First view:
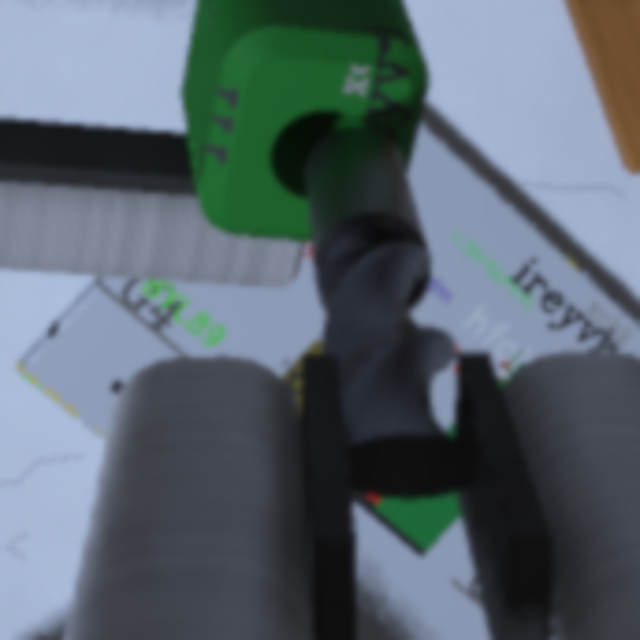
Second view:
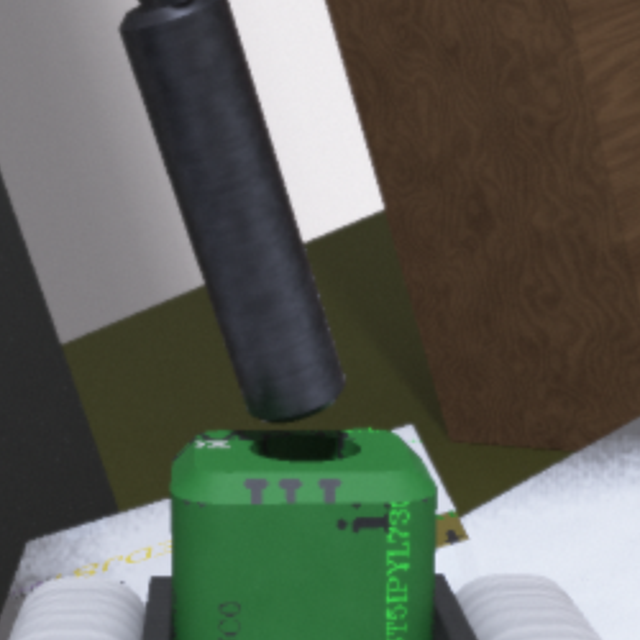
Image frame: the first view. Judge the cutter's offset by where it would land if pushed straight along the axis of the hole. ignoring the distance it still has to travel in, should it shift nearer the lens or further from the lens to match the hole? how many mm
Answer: nearer the lens, 0.7 mm

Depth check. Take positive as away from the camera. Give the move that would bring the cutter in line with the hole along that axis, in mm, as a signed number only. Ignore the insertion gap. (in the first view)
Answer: -0.7

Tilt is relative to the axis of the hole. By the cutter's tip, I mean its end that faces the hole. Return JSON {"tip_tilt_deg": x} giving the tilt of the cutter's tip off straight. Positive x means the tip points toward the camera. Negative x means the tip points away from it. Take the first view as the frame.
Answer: {"tip_tilt_deg": -19.9}

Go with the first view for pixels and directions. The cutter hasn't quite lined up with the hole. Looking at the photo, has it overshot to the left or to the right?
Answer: It has overshot to the right.

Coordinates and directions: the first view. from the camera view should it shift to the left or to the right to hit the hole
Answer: to the left

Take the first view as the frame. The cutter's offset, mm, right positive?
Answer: 2.7 mm
